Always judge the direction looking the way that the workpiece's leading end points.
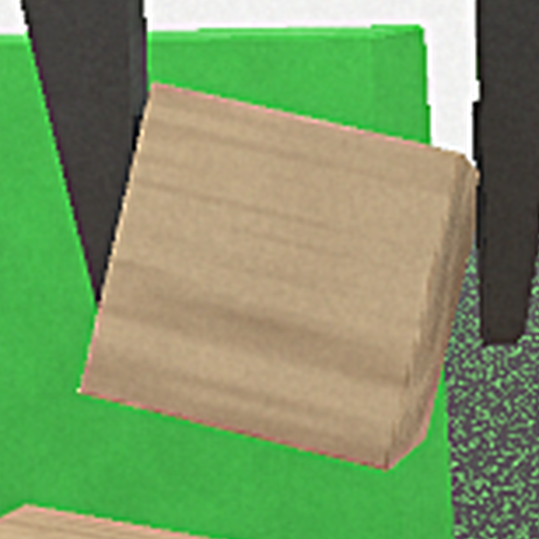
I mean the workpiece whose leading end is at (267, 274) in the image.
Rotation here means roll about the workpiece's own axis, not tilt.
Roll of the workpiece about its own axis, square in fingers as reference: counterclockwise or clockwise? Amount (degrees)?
15.8° counterclockwise
